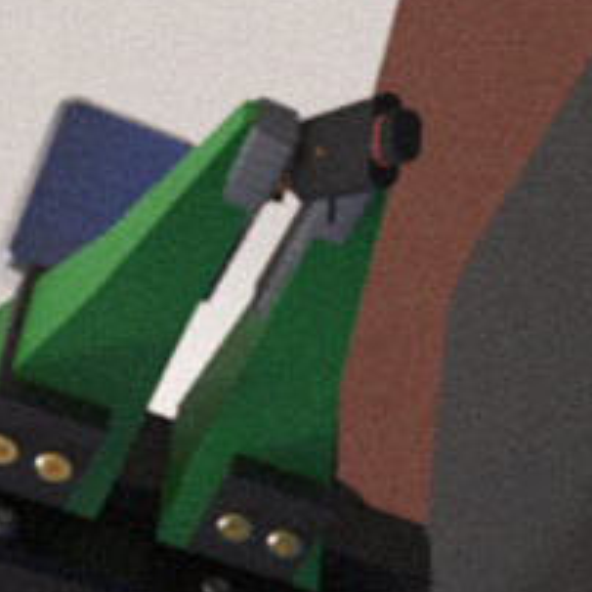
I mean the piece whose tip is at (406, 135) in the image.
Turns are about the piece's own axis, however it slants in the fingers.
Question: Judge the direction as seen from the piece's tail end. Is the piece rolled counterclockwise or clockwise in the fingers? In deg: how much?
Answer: clockwise, 17°

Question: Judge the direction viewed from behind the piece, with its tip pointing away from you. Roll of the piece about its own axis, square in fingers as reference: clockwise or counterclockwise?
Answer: clockwise

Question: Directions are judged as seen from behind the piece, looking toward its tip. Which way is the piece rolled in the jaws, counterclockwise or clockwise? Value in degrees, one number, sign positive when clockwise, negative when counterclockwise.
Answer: 17

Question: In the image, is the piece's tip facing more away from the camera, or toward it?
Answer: toward

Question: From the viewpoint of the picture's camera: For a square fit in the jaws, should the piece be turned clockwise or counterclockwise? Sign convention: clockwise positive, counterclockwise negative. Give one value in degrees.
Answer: 17
